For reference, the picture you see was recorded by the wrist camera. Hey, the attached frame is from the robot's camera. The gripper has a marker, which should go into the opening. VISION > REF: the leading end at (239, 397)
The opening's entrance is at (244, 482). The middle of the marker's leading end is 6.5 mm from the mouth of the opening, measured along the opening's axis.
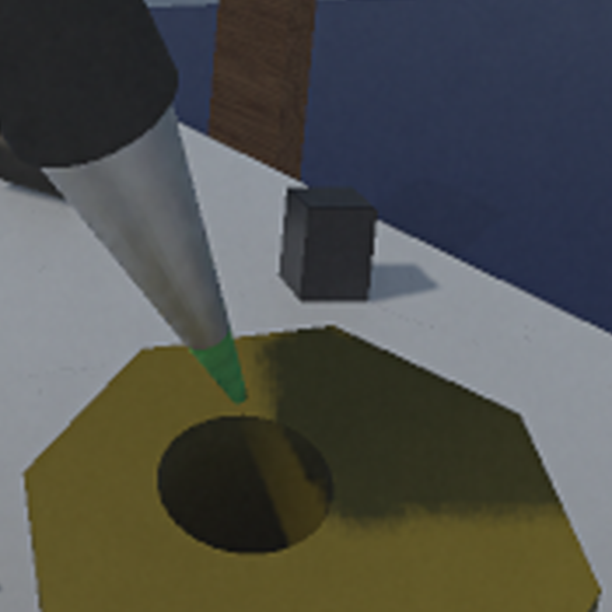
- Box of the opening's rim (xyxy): [157, 415, 333, 553]
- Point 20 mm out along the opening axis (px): (245, 338)
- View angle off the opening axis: 38°
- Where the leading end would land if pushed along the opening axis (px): (239, 441)
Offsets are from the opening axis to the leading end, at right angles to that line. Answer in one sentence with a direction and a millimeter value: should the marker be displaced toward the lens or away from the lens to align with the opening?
It should be displaced 4.8 mm toward the lens.
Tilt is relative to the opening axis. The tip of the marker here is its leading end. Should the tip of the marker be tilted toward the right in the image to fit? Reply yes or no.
no
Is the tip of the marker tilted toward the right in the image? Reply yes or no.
yes
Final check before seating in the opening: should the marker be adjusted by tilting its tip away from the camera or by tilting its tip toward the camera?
It should be adjusted by tilting its tip 2° away from the camera.
